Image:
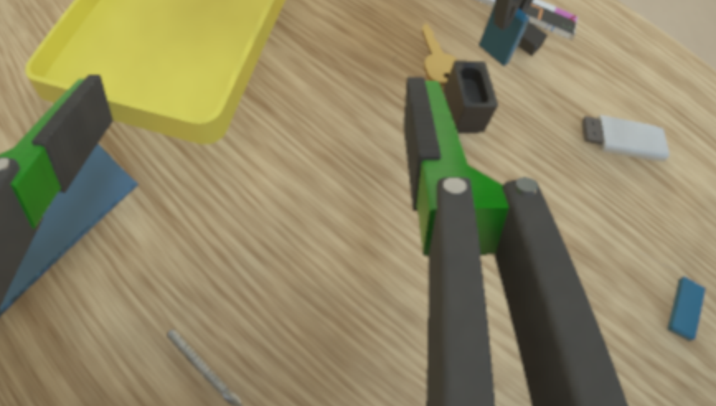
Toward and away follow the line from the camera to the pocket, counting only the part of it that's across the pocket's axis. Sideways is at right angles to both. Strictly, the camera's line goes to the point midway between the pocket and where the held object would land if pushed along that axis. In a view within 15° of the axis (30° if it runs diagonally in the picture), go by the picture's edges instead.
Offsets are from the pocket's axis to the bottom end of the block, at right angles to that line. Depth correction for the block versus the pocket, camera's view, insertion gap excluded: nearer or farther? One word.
nearer

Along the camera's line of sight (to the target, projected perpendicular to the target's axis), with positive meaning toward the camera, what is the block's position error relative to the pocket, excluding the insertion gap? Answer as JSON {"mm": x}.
{"mm": -4.4}

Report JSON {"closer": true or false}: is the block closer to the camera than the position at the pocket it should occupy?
{"closer": false}

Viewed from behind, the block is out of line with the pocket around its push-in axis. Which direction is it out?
Counterclockwise

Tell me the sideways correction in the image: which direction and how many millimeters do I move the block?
Left, 2.0 mm

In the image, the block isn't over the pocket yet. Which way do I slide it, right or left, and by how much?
Left, 2.0 mm
